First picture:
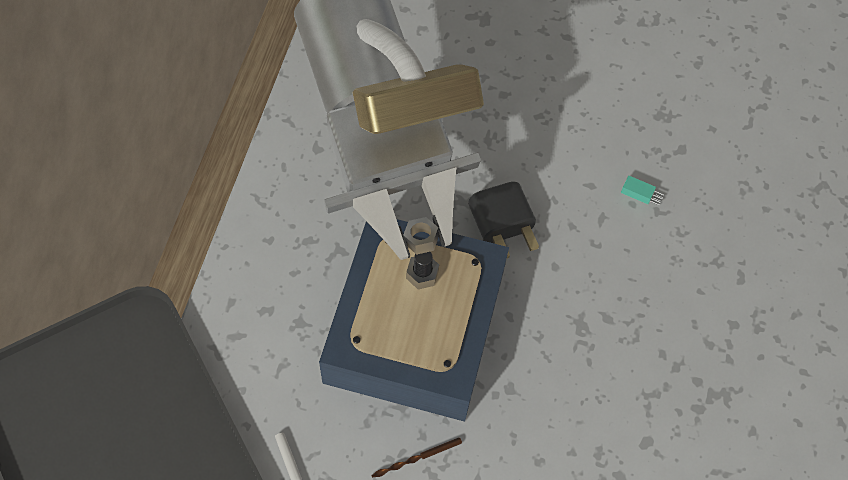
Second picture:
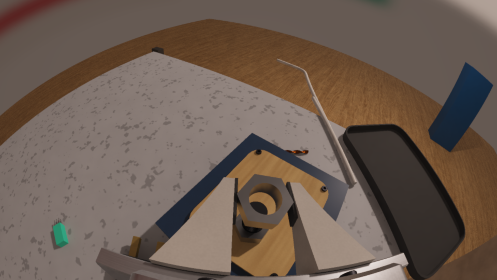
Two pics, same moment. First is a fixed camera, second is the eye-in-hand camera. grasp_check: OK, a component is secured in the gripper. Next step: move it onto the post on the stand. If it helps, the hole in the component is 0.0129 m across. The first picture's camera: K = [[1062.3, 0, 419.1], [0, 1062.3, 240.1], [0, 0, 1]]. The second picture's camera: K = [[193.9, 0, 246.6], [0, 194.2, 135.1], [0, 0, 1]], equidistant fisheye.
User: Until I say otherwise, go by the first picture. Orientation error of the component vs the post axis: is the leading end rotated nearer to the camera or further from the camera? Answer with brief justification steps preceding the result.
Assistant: If it were straight, the component would be seen about 27° from end-on
It's seen about 34° from end-on
Its tail end leans 34 - 27 = 7° further from the camera, so its leading end points nearer to the camera
Answer: Nearer
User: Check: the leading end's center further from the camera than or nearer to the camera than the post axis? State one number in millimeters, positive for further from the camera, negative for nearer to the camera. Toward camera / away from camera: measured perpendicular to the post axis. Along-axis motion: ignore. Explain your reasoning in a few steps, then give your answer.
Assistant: The first picture: leading end at (421, 240), post at (423, 256)
The second picture: leading end at (261, 206), post at (256, 211)
Let g be the gap along the axis, d the offset away from the first picture's camera, and s the offset to the right in the first picture
s ≈ -1.8 mm
In the first picture it looks 10.0 mm out along the axis: 0.45 g + 0.89 d = 10.0
In the second picture it looks 2.5 mm out along the axis: 0.42 g - 0.9 d + 0.12 s = 2.5
Solving: g = 14.7 mm, d = 3.8 mm
Answer: 3.8
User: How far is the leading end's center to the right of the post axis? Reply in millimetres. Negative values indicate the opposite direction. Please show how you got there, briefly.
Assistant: Leading end at (421, 240), post at (423, 256)
Gap along the axis ≈ 14.7 mm
Pushed straight on, it lands at (421, 251)
Its miss has a component of 2.9 px to the left
Scale that way ≈ 1.57 px/mm
Offset = 2.9 / 1.57 = 1.8 mm
Answer: -1.8
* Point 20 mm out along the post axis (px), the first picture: (424, 242)
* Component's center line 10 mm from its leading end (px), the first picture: (420, 231)
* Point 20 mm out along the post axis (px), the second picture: (262, 191)
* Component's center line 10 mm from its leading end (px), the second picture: (265, 198)
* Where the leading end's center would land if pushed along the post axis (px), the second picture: (256, 218)
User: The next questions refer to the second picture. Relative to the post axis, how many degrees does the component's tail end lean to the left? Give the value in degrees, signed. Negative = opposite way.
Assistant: -5
